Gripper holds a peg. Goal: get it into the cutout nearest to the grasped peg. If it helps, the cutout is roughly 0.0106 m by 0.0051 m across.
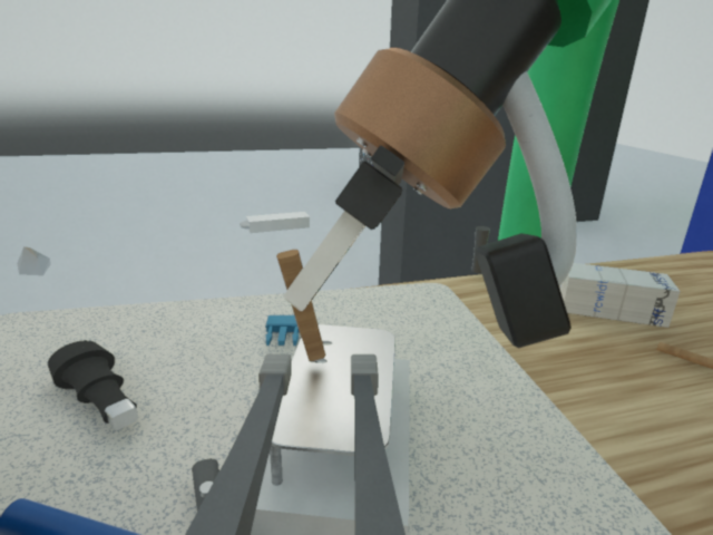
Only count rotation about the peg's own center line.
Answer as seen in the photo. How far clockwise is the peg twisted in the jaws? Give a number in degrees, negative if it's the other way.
-13
